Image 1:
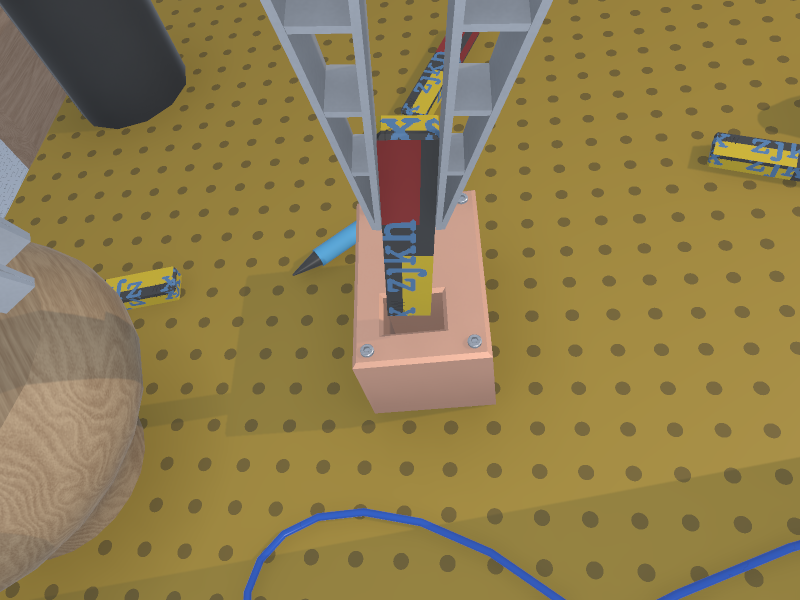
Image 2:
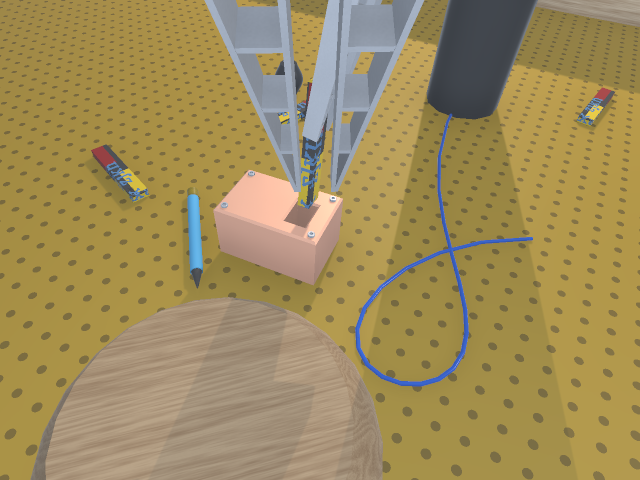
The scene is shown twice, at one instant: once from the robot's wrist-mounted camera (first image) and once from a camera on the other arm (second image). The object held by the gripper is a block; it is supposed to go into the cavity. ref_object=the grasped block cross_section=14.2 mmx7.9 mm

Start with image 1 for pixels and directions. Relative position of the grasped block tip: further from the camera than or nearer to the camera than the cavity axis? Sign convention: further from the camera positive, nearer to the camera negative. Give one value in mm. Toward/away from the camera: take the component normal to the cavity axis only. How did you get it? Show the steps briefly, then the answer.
Image 1: tip at (409, 307), cavity at (412, 311)
Image 2: tip at (307, 202), cavity at (301, 212)
Let g be the gap along the axis, d the offset away from image 1's camera, and s the offset to the right in image 1
s ≈ -0.8 mm
In image 1 it looks 1.7 mm out along the axis: 0.52 g + 0.85 d = 1.7
In image 2 it looks 6.4 mm out along the axis: 0.72 g + 0.15 d + 0.67 s = 6.4
Solving: g = 10.6 mm, d = -4.5 mm
So: -4.5

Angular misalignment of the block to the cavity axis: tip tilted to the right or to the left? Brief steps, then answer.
Tip at (409, 307)
50 mm back along its center line: (408, 209)
If it were straight, that would be at (382, 211)
The difference has a component of 25.5 px to the right
At about 3.75 px/mm, that's 25.5 / 3.75 = 6.8 mm
Its tail end leans asin(6.8 / 50) = 8° that way, so its tip points to the left
So: left
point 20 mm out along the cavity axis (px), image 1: (404, 280)
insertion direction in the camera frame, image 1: [0.16, 0.52, 0.84]
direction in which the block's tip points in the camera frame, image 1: [0.02, 0.53, 0.85]
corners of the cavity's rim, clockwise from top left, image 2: (297, 199), (318, 205), (304, 226), (283, 219)
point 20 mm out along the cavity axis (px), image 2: (301, 189)
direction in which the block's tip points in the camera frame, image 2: [-0.09, 0.76, 0.64]
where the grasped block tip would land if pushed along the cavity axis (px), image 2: (307, 214)
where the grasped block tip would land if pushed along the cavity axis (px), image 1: (413, 322)
